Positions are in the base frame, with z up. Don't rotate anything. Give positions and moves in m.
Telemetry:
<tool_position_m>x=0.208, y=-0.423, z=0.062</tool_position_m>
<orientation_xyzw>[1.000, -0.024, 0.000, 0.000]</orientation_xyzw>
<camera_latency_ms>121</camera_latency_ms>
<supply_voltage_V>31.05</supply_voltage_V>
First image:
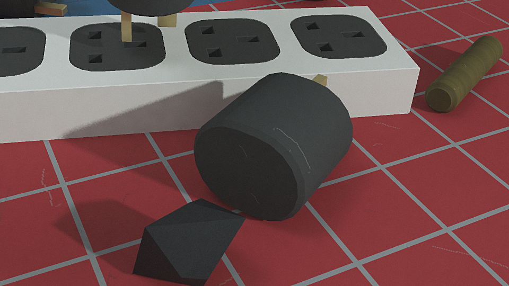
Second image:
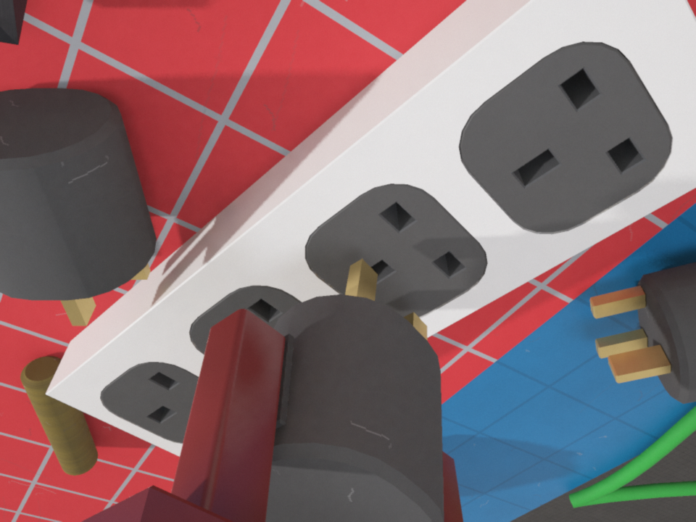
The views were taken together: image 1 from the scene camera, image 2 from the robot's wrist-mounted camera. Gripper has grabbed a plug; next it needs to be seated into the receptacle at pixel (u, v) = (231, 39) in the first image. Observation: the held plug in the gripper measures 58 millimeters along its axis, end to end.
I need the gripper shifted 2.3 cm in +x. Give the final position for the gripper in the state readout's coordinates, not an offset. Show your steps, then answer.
Now at x=0.208, y=-0.423, z=0.062
Move by x=0.023, y=0.000, z=0.000
x: 0.208 + 0.023 = 0.231
y: -0.423 + 0.000 = -0.423
z: 0.062 + 0.000 = 0.062
Answer: x=0.231, y=-0.423, z=0.062

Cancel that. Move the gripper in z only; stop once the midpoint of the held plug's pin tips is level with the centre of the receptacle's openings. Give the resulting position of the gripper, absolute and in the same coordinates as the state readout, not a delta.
x=0.208, y=-0.423, z=0.054
